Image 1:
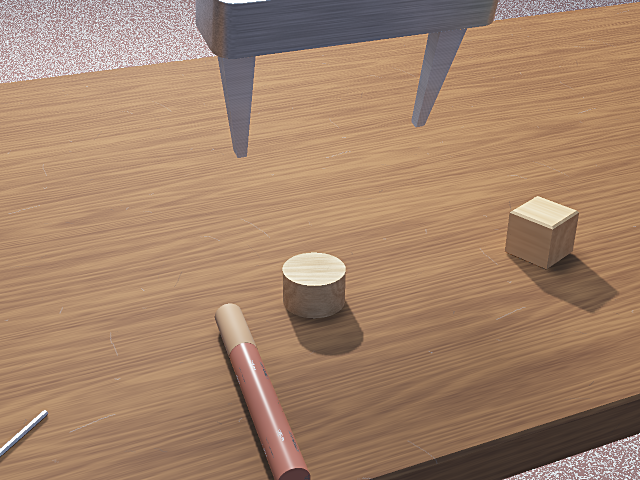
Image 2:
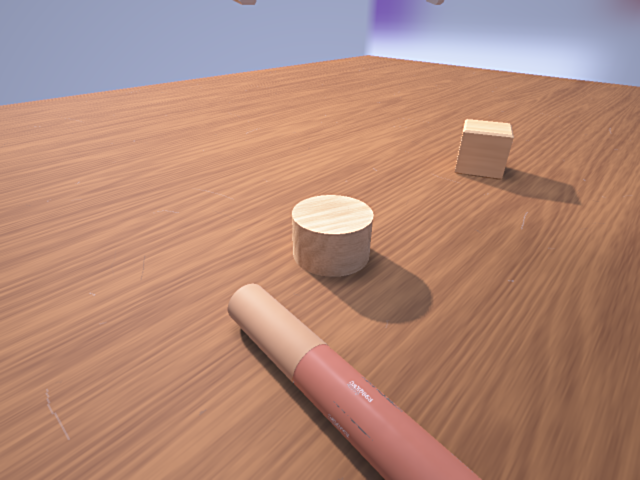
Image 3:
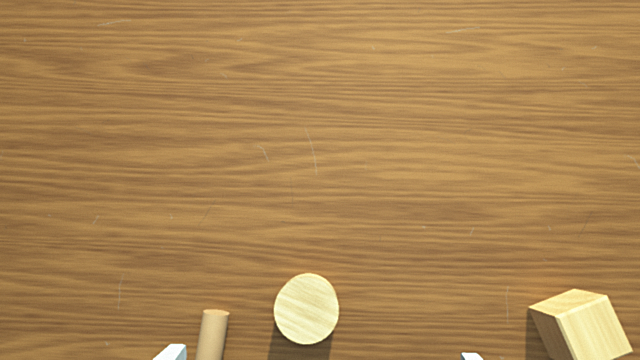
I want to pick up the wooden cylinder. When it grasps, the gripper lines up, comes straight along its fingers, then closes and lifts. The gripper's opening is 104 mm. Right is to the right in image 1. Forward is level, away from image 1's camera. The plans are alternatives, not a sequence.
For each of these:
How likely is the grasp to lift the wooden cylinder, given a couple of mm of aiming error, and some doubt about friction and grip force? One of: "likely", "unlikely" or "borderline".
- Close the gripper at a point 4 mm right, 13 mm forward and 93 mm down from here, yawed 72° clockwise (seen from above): unlikely
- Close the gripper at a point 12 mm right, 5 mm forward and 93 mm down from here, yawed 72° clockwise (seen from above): unlikely
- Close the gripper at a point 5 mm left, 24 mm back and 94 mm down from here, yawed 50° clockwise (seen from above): unlikely
